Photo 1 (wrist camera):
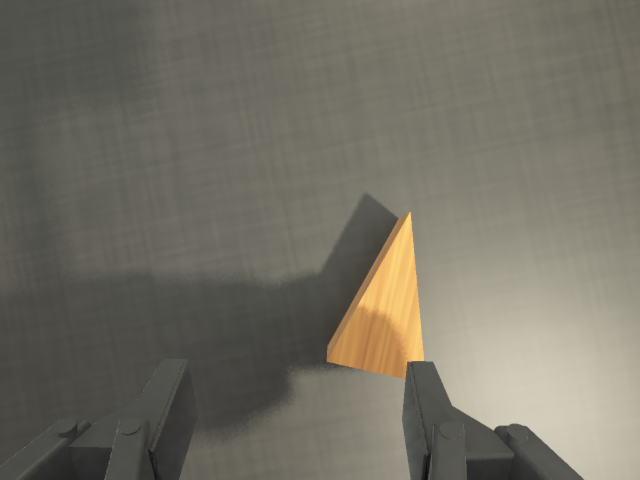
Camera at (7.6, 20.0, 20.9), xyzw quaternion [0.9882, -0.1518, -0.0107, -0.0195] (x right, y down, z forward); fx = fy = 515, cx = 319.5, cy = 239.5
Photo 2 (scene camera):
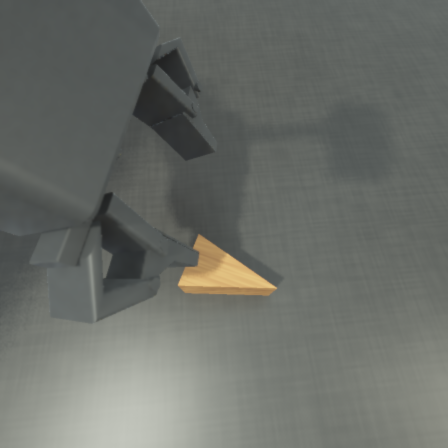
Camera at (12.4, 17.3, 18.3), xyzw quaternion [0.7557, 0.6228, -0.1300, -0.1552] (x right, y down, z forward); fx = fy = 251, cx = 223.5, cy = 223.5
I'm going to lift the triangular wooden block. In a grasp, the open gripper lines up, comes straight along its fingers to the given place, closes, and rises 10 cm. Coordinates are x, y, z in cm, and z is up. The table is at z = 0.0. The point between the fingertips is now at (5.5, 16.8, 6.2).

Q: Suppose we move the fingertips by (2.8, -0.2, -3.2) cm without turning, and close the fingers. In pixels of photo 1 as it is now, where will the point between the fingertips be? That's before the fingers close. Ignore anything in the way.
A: (383, 347)

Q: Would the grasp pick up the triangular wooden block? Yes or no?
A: Yes
